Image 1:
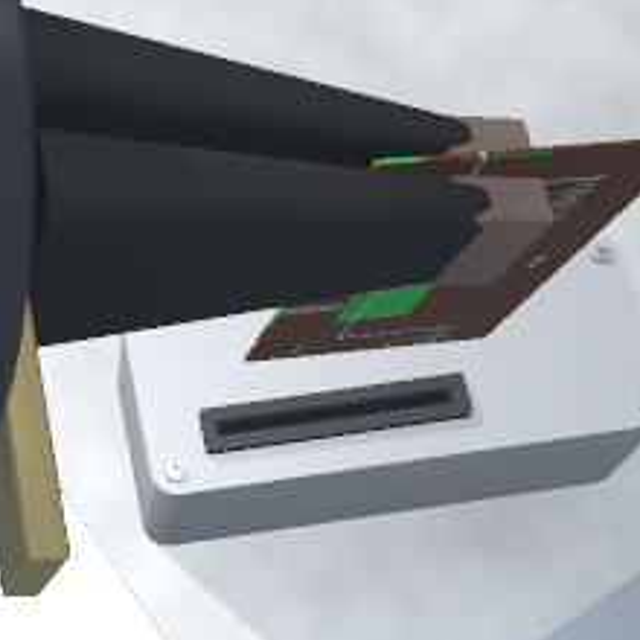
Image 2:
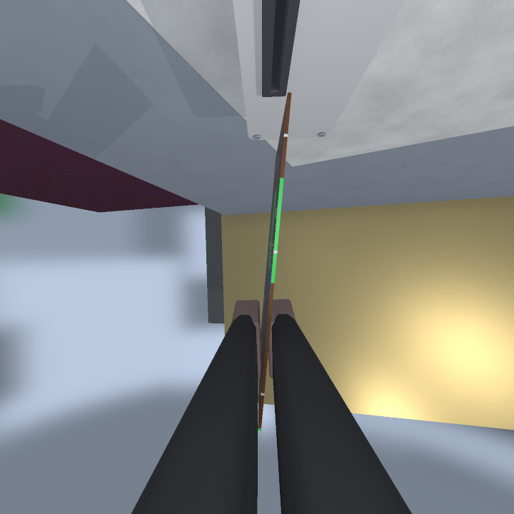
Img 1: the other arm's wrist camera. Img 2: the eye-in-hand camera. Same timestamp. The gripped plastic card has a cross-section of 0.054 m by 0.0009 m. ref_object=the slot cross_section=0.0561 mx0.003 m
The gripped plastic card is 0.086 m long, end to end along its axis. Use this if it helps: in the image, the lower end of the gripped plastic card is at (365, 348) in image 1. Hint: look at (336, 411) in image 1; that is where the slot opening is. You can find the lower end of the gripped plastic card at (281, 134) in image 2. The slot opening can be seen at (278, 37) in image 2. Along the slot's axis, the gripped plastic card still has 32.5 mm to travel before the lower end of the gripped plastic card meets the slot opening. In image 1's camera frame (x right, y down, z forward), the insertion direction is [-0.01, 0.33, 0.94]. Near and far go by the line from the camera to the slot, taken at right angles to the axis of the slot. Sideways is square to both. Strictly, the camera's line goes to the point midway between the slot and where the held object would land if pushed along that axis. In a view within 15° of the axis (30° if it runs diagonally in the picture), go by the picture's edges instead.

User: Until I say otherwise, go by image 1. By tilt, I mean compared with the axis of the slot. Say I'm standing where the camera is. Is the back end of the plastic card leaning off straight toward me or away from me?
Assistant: Toward
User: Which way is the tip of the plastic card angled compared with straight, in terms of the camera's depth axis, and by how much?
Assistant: Away from the camera, 2°
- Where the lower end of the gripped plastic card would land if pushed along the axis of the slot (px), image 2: (278, 38)
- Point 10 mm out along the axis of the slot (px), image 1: (344, 393)
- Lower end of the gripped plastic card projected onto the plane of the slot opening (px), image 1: (338, 410)
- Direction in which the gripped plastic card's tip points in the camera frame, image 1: [-0.13, 0.24, 0.96]
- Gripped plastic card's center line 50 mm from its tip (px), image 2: (268, 280)
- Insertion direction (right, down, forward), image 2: [-0.03, -1.00, -0.01]
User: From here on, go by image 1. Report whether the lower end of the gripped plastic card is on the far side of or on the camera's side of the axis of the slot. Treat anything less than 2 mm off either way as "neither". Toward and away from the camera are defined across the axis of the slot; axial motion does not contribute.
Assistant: neither
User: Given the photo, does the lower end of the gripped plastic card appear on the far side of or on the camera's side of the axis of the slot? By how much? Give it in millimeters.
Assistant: Far side, 0.3 mm
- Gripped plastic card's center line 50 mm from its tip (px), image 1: (453, 248)
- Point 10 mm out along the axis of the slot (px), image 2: (279, 67)
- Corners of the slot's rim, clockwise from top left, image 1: (218, 422), (450, 389), (453, 400), (220, 433)
